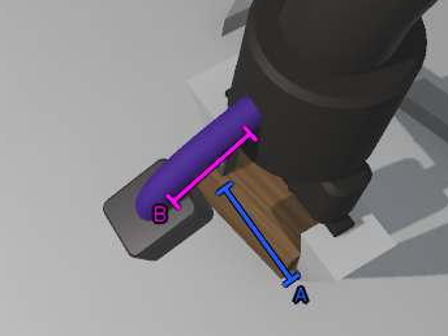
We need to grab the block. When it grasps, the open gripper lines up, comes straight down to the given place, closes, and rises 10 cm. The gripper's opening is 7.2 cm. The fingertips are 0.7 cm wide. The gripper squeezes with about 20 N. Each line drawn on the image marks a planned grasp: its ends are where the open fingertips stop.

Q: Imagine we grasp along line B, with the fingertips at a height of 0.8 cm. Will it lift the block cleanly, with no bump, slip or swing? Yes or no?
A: Yes
